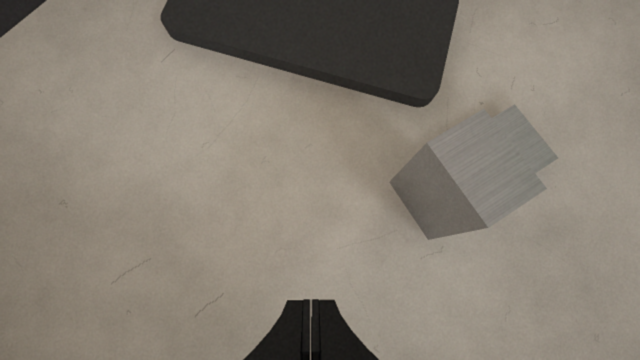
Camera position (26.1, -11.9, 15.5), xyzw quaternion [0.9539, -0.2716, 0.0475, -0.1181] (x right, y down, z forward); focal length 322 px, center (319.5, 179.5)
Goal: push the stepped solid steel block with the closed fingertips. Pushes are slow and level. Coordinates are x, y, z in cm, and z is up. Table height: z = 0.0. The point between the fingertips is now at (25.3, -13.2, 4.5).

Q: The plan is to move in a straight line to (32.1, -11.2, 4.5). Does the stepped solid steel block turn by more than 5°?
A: Yes.
